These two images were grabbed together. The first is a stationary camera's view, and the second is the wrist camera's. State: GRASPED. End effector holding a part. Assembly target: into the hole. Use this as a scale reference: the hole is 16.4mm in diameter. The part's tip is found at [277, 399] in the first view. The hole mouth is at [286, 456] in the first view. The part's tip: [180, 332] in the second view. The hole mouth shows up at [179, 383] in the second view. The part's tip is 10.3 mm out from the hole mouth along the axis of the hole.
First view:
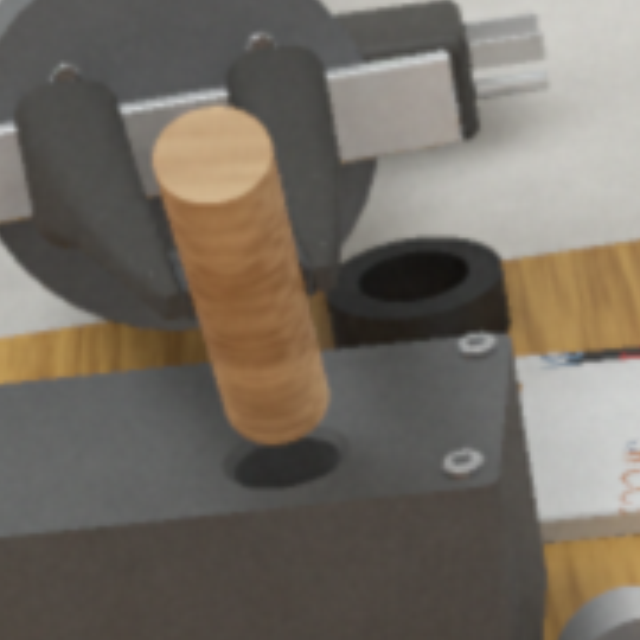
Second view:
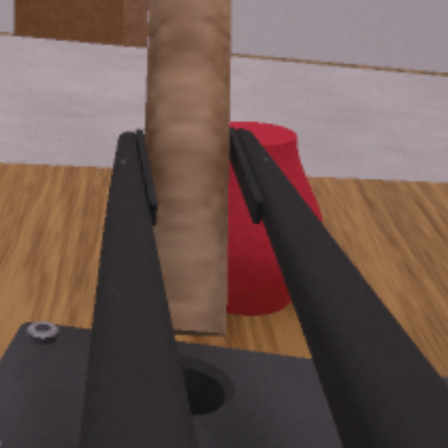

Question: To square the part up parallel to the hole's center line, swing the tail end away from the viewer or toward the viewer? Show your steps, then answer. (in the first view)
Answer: If it were straight, the part would be seen about 62° from end-on
It's seen about 30° from end-on
Its tail end leans 62 - 30 = 32° toward the viewer, so its lower end points away from the viewer
Answer: away

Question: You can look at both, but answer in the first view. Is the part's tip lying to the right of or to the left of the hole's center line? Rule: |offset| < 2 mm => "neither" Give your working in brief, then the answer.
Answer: Lower end at [277, 399], hole at [286, 456]
Gap along the axis ≈ 10.3 mm
Pushed straight in, it lands at [288, 456]
Its miss has a component of 2.0 px to the right
Scale that way ≈ 6.66 px/mm
Offset = 2.0 / 6.66 = 0.3 mm
Answer: neither
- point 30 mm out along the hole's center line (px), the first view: [253, 287]
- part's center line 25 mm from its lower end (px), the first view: [255, 318]
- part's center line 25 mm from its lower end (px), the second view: [184, 193]
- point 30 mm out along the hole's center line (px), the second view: [189, 229]
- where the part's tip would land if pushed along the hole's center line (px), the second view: [177, 383]

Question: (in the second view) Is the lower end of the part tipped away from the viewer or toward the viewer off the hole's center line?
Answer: toward

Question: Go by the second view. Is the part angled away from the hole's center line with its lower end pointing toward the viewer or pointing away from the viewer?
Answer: toward
